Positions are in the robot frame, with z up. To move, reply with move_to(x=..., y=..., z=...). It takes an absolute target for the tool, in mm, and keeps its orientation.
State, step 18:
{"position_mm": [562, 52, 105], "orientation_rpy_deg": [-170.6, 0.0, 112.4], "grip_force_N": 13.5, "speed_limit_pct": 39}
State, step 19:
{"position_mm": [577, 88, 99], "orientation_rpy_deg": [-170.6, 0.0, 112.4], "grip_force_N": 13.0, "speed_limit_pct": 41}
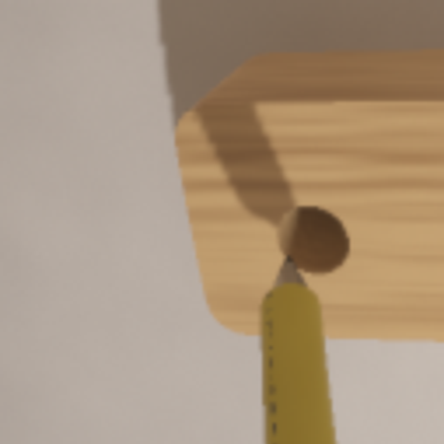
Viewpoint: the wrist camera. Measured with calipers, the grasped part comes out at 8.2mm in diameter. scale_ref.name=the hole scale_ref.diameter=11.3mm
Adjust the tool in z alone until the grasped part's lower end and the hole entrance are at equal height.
move_to(x=577, y=88, z=95)
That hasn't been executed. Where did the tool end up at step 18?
[562, 52, 105]
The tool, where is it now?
[577, 88, 99]
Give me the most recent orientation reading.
[-170.6, 0.0, 112.4]
